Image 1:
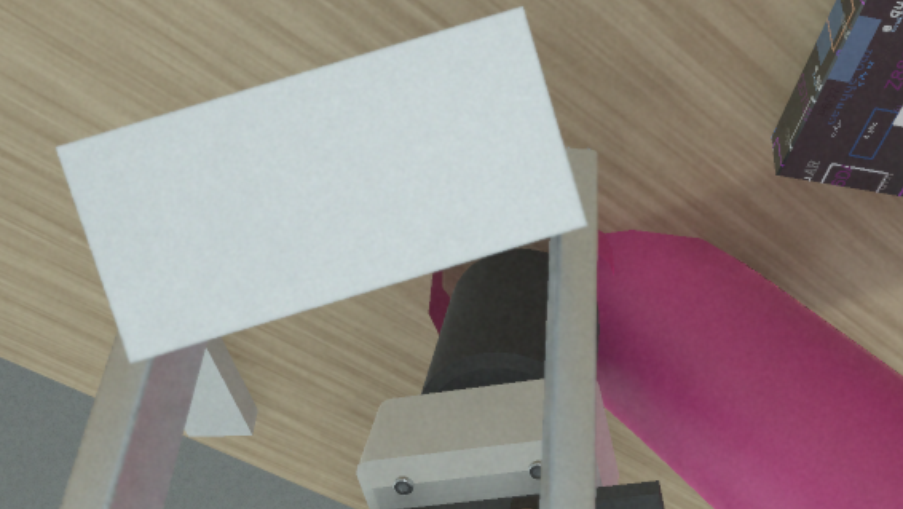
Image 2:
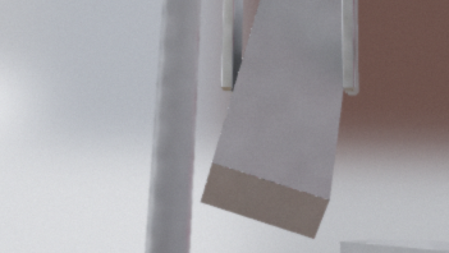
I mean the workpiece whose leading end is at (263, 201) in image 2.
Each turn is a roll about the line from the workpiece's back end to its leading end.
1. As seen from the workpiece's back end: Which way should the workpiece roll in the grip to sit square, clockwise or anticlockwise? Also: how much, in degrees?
21 deg clockwise

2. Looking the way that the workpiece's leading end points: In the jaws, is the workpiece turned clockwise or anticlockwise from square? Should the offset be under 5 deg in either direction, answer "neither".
Anticlockwise

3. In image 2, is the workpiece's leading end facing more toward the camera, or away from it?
Toward

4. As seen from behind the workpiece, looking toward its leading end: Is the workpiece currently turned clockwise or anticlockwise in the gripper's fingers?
Anticlockwise

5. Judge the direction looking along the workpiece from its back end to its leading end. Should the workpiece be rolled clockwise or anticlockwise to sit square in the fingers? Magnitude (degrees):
21 deg clockwise
